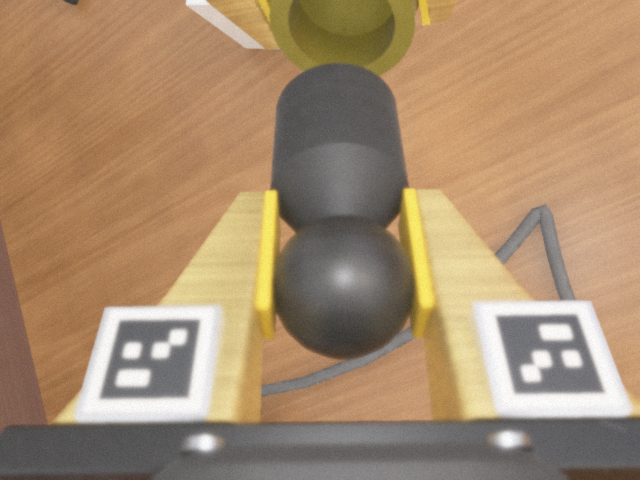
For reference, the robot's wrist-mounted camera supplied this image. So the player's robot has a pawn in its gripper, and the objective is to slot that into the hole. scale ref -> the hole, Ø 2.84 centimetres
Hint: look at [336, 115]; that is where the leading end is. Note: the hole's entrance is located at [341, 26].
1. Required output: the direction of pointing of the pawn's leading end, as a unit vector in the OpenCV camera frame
[-0.01, -0.78, 0.62]
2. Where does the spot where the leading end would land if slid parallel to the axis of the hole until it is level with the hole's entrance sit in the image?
[350, 25]
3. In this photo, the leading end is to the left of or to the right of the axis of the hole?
Right
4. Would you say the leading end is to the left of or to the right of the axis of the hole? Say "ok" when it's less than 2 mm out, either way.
Right
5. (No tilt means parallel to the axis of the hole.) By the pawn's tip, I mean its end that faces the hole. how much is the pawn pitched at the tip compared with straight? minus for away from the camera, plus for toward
-8°
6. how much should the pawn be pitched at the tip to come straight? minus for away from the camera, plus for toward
+8°
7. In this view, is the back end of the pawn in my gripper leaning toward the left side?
No
